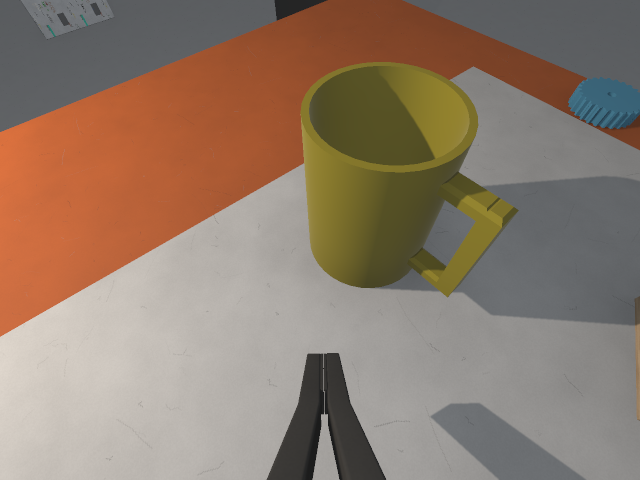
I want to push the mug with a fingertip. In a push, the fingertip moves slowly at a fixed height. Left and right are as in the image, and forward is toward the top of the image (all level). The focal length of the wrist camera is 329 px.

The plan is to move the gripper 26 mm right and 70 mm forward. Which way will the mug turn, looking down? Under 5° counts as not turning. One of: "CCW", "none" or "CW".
none

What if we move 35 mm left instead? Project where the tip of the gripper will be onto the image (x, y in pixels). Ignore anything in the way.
(238, 364)
